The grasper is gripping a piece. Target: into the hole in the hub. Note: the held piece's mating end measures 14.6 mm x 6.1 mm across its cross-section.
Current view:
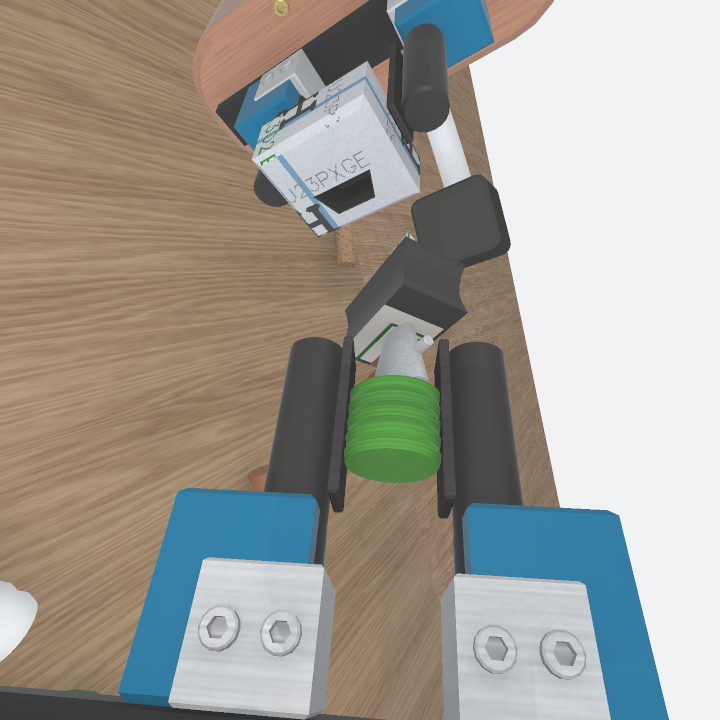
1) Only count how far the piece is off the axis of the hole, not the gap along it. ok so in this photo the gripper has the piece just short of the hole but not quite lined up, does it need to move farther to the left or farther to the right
farther to the left
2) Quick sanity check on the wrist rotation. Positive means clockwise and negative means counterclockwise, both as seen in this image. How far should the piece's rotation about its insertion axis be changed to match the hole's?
31°
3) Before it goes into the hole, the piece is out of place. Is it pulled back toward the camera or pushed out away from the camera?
Pushed out
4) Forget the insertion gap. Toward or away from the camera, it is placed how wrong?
Too far away from the camera
